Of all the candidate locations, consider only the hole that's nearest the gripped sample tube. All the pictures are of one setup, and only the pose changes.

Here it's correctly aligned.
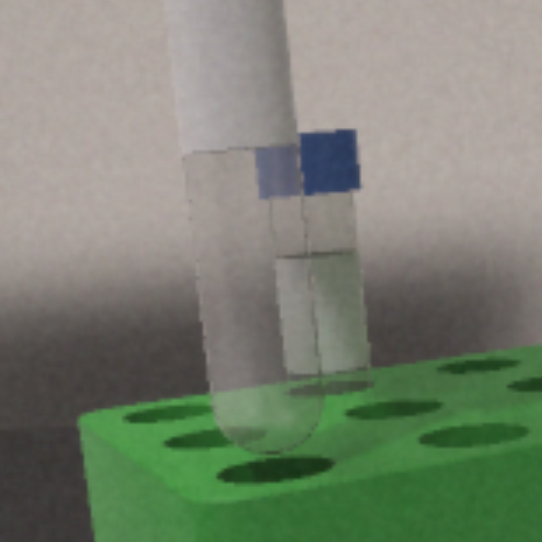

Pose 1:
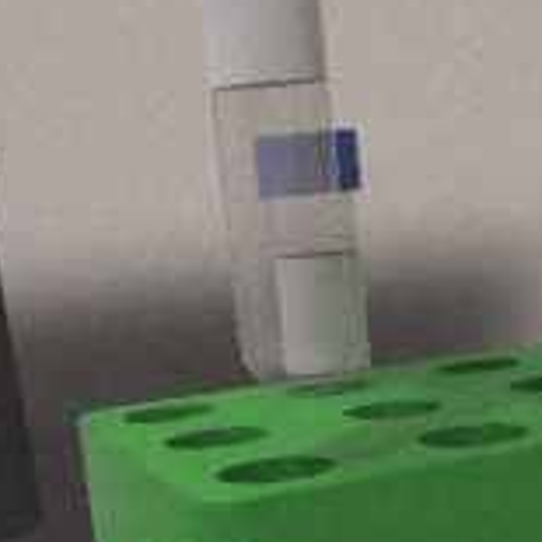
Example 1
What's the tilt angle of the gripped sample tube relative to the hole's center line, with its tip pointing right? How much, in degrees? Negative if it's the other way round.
0.0
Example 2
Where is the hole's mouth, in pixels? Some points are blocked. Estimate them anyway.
(275, 469)

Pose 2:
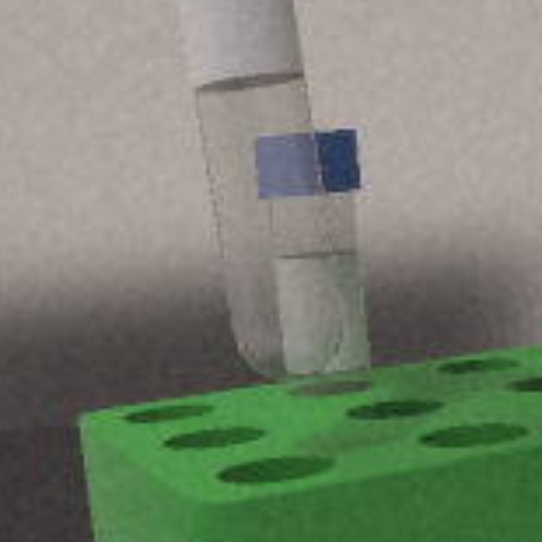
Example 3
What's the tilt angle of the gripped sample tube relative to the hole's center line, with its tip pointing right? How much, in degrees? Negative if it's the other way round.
+3.1
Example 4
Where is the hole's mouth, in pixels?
(275, 469)
